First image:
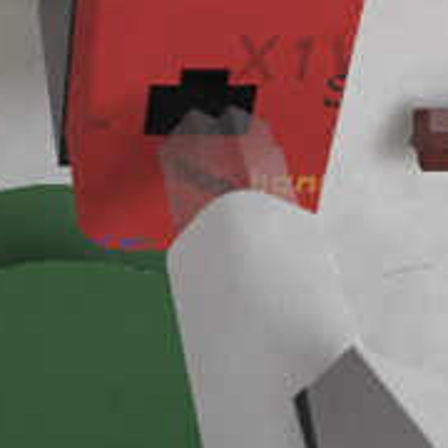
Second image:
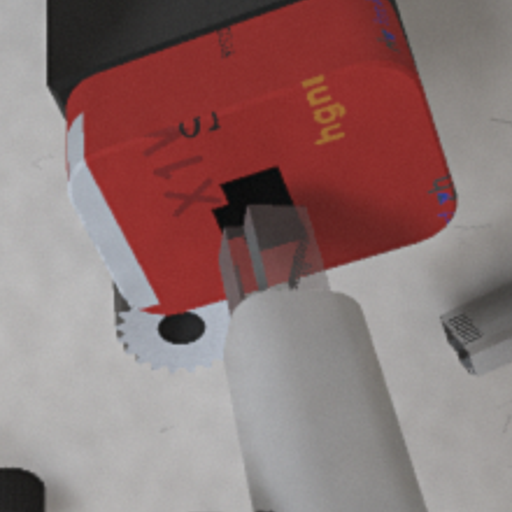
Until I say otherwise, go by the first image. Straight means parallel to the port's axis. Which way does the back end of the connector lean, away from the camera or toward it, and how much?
Away from the camera, 2.5 degrees.

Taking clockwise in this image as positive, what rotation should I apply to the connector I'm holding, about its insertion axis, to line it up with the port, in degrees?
-27.2°

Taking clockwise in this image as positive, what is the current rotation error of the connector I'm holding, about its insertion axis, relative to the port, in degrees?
+27.2°

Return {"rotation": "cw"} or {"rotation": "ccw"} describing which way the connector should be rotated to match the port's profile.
{"rotation": "ccw"}

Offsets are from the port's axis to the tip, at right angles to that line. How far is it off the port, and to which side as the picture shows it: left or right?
1 mm to the right
